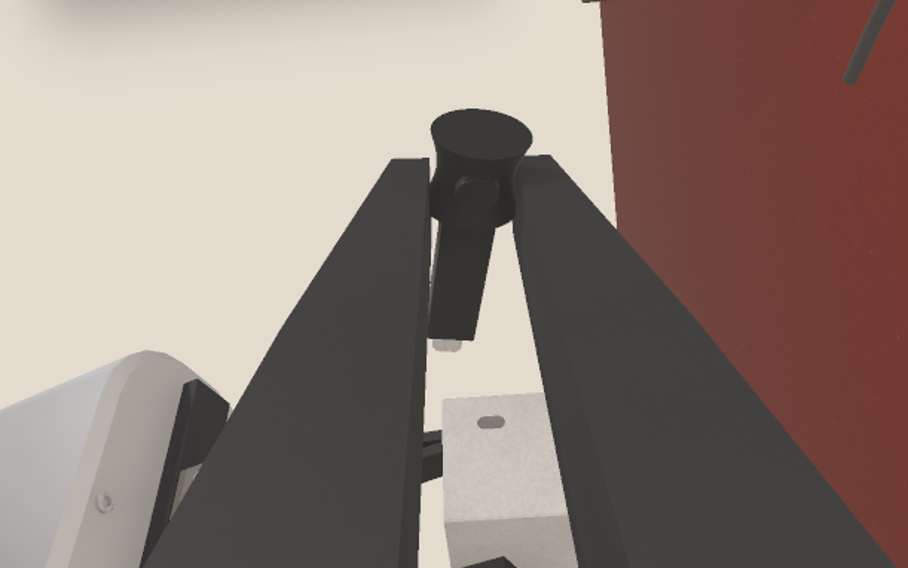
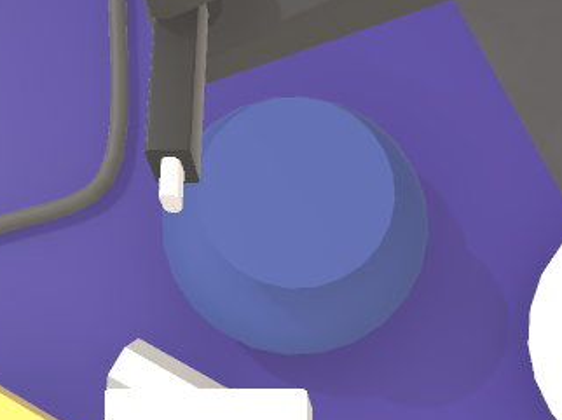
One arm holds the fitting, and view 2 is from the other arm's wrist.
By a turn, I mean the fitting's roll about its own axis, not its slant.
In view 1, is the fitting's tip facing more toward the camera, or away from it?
away

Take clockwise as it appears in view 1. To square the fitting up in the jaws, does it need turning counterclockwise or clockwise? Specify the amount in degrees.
0°
